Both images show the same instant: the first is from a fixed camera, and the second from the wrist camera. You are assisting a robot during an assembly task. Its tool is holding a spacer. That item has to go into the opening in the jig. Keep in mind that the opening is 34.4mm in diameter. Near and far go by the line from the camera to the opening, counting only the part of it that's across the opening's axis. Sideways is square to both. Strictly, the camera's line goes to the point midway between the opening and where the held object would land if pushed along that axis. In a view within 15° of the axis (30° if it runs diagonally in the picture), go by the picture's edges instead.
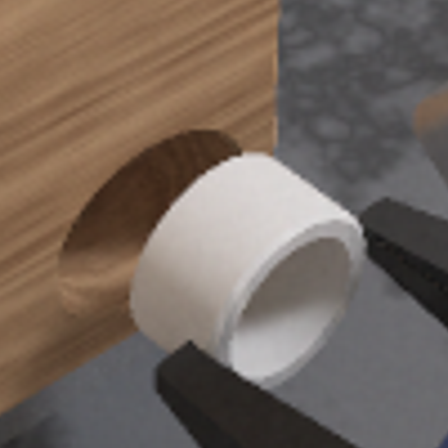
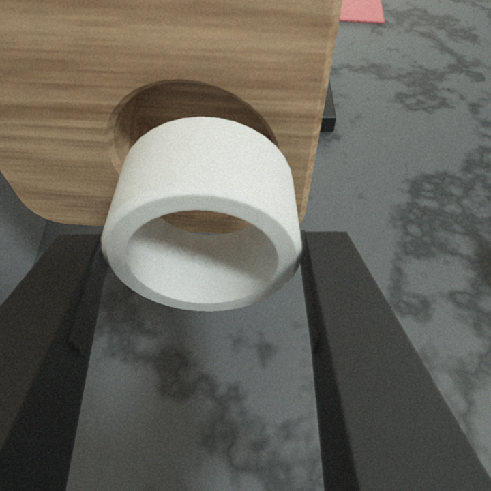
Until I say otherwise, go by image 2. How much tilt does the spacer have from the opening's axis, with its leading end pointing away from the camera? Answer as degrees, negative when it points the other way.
4.5
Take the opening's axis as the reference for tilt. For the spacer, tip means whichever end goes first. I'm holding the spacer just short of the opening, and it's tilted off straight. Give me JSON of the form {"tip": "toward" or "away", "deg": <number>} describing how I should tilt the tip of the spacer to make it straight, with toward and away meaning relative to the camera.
{"tip": "toward", "deg": 4.5}
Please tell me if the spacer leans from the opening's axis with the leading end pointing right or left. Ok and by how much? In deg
Left, 4.7 degrees
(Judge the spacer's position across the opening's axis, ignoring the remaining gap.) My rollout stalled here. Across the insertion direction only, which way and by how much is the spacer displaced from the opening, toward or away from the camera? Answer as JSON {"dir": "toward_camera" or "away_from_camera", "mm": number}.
{"dir": "toward_camera", "mm": 1.2}
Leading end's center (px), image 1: [210, 247]
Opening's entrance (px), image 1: [151, 225]
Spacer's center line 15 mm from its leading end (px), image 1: [279, 299]
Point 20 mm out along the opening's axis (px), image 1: [232, 306]
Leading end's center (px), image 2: [208, 192]
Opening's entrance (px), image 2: [194, 161]
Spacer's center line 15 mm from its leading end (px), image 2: [203, 251]
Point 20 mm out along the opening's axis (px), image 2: [175, 234]
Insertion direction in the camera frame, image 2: [0.09, -0.80, 0.60]
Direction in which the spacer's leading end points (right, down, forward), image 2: [-0.01, -0.77, 0.64]
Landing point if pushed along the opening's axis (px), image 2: [214, 161]
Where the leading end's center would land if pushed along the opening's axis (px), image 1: [174, 211]
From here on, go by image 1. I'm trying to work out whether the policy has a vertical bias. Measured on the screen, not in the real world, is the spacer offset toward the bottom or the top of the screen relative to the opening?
Top
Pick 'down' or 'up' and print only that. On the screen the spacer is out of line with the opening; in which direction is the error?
up
